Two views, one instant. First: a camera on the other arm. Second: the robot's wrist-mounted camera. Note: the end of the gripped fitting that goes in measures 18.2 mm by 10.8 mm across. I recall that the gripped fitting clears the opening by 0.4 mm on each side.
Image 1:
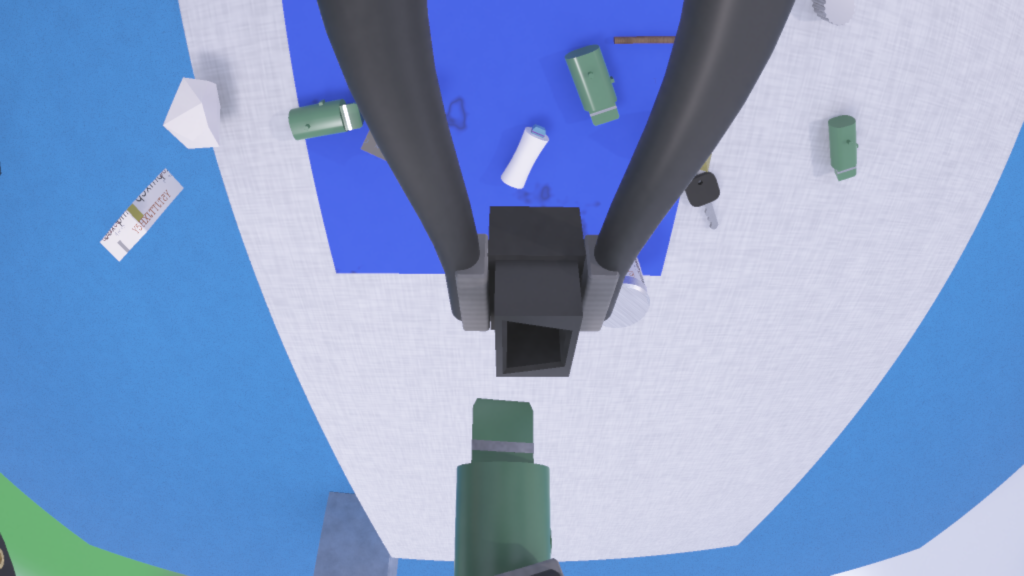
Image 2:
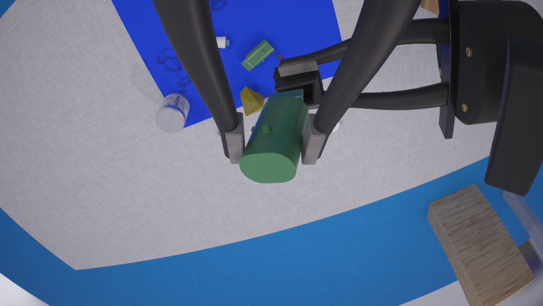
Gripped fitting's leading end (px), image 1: (503, 409)
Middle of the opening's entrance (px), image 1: (535, 349)
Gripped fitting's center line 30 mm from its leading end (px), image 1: (502, 565)
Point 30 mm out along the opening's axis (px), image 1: (539, 496)
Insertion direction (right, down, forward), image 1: [0.00, -0.80, 0.60]
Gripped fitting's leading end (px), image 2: (289, 98)
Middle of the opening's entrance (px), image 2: (298, 96)
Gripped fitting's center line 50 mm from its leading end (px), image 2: (267, 168)
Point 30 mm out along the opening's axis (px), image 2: (298, 127)
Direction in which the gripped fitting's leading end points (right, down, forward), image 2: [0.23, -0.69, 0.69]
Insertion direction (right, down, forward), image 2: [0.09, -0.67, 0.73]
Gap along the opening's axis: 11.8 mm
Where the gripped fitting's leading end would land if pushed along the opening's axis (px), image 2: (290, 88)
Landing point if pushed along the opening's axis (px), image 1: (504, 357)
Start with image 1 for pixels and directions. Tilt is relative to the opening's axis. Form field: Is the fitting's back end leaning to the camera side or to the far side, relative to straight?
The back end leans 8° to the far side.
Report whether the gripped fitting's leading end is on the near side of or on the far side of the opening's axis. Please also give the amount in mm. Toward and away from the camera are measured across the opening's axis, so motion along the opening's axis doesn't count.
Far side, 2.9 mm
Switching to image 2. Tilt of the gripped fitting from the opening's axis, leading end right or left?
Right
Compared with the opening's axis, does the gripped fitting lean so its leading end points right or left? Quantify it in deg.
Right, 8°
